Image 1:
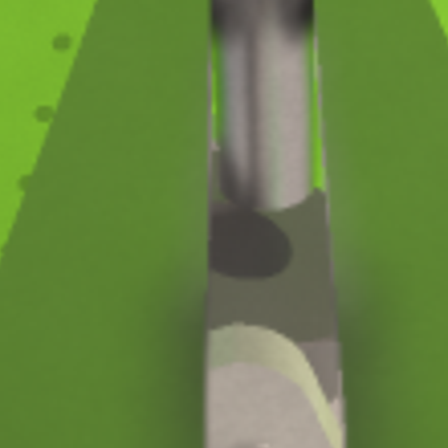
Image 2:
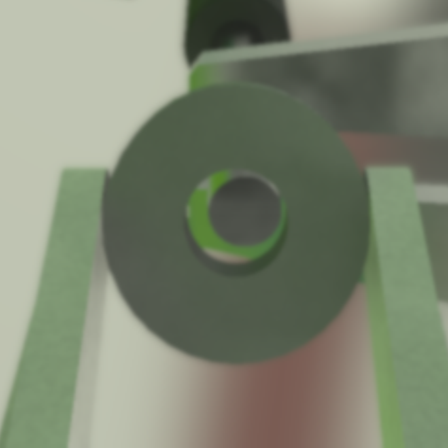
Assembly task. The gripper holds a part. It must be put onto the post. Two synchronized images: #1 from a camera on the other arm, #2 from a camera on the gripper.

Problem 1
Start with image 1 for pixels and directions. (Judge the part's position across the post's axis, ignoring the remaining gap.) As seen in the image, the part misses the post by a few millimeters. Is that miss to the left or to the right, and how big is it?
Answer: To the left, 2.8 mm
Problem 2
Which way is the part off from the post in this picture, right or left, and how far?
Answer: Left, 2.8 mm
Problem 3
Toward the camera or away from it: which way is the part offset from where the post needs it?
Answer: Away
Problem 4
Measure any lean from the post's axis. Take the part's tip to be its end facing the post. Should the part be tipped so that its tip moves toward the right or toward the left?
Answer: Its tip should move toward the left.
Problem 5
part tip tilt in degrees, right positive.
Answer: 17
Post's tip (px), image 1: (267, 181)
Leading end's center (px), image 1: (233, 239)
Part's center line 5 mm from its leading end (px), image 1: (218, 288)
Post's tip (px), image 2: (244, 211)
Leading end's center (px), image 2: (236, 210)
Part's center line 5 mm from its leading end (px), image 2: (236, 218)
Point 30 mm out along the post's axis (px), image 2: (251, 367)
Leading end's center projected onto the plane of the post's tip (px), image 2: (235, 185)
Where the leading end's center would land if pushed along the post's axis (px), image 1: (231, 176)
